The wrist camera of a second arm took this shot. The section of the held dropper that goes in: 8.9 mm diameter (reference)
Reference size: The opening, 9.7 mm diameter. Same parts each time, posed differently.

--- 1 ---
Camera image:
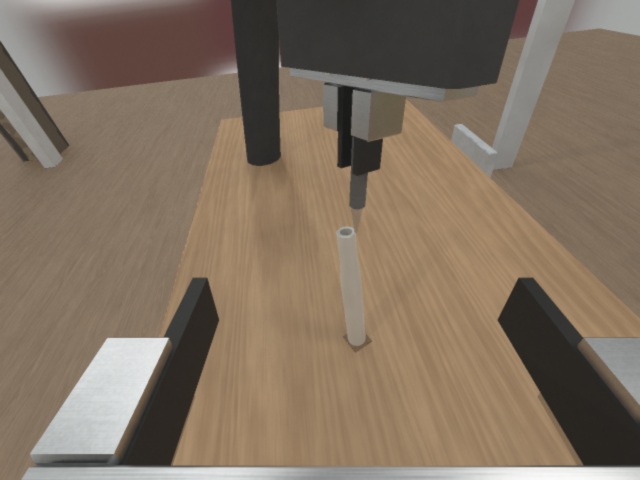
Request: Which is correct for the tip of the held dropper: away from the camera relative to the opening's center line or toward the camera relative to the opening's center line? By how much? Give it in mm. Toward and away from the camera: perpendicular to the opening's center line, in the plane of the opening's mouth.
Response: Toward, 5 mm
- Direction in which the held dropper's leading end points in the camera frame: [0.01, 0.83, 0.56]

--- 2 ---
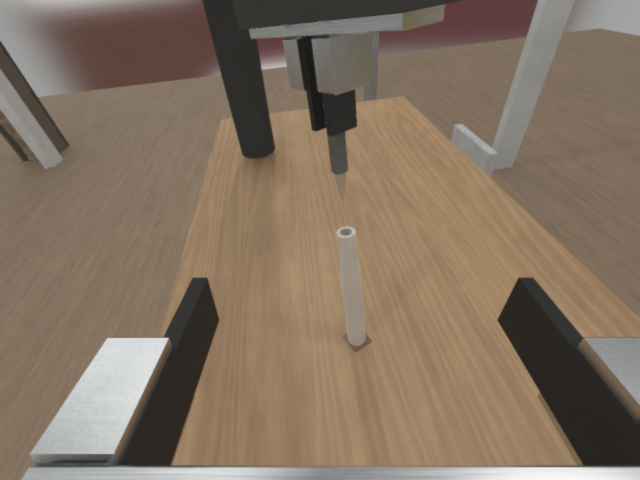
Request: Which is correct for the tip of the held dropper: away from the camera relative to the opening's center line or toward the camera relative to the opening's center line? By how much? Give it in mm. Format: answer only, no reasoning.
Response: 0 mm
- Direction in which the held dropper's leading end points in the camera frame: [0.13, 0.79, 0.60]

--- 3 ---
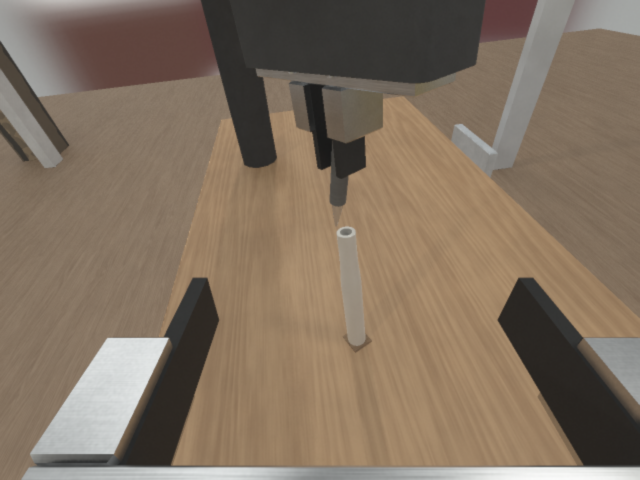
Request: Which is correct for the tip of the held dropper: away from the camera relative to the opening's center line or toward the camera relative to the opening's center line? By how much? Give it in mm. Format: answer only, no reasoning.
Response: Toward, 5 mm
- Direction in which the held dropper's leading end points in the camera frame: [-0.01, 0.68, 0.73]

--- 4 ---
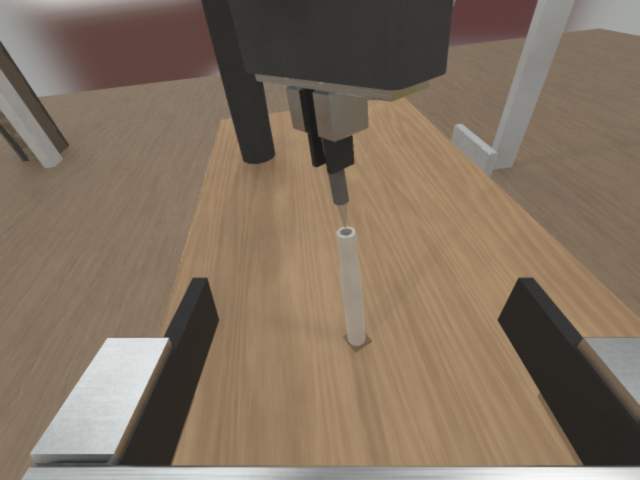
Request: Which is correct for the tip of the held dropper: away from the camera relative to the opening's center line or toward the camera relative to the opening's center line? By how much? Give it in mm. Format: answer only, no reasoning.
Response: 0 mm
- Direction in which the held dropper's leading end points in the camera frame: [0.19, 0.80, 0.57]

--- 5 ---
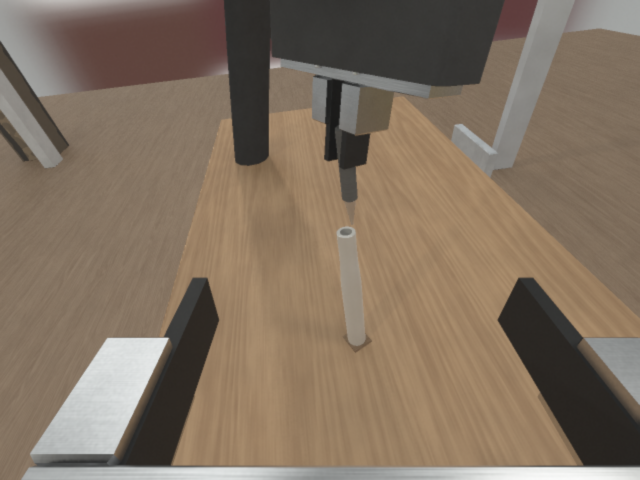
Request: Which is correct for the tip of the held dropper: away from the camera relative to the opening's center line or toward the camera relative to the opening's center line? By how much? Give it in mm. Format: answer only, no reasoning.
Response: Away, 3 mm
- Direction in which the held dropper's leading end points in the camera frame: [0.13, 0.79, 0.60]
